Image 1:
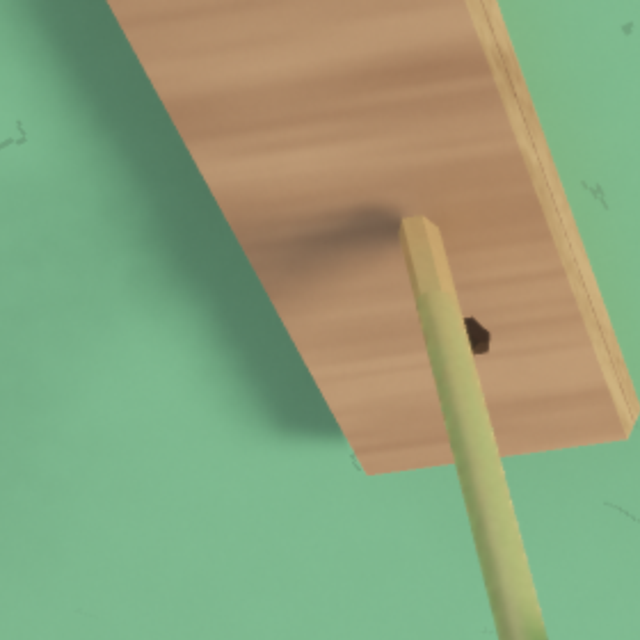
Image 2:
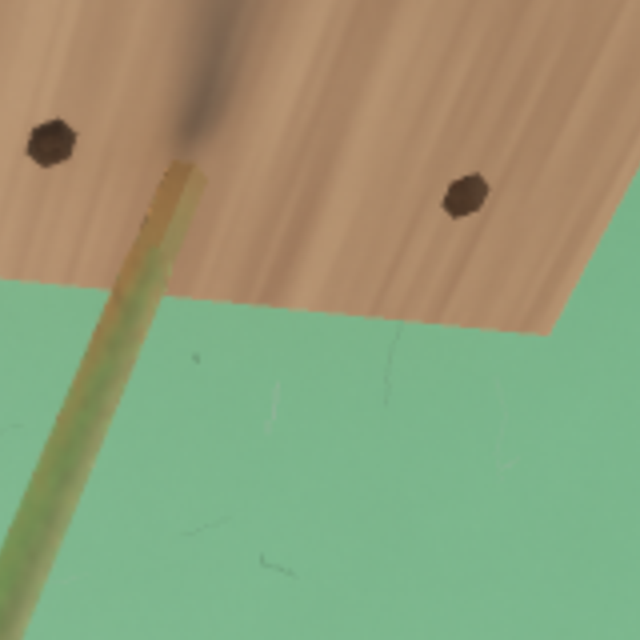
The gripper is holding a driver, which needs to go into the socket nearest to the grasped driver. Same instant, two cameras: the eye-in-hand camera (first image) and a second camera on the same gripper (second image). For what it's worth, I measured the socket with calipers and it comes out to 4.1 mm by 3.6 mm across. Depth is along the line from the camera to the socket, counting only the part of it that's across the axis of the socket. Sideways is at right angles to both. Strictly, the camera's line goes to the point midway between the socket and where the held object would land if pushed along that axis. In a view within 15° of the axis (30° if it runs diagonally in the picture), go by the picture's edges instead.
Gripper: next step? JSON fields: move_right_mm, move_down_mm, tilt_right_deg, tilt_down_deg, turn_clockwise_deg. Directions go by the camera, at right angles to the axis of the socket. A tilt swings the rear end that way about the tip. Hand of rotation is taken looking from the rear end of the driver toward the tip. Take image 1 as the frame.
{"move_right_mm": 0.8, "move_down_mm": 10.3, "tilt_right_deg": -17, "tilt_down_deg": -25, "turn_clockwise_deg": -7}
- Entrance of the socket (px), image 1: (470, 336)
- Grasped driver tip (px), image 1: (418, 229)
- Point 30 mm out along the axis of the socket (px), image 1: (361, 468)
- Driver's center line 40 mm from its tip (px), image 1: (506, 572)
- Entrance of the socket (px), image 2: (51, 143)
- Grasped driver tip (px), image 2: (185, 177)
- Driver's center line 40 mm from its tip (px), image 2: (20, 570)
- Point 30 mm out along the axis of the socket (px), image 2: (154, 390)
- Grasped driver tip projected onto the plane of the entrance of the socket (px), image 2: (179, 163)
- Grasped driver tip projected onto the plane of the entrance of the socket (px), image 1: (424, 224)
